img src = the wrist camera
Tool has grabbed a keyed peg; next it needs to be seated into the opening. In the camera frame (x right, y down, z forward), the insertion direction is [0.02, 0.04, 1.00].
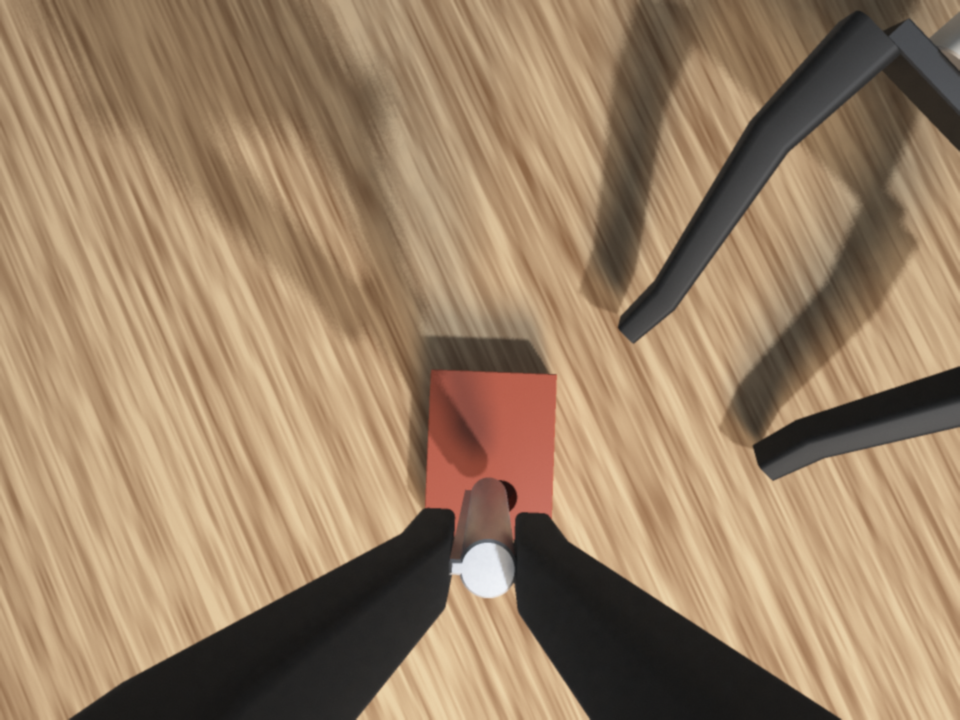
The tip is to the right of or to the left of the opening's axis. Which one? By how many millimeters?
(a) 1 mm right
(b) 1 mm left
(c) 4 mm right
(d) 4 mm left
d

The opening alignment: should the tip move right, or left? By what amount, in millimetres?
Right, 4 mm

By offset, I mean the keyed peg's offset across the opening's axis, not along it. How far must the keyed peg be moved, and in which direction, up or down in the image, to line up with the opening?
4 mm down

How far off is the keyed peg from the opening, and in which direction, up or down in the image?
4 mm up
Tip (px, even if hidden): (488, 495)
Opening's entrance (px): (500, 497)
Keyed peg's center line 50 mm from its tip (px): (488, 538)
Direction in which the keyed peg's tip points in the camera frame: [0.02, 0.04, 1.00]
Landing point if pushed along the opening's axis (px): (488, 486)
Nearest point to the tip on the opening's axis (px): (501, 506)
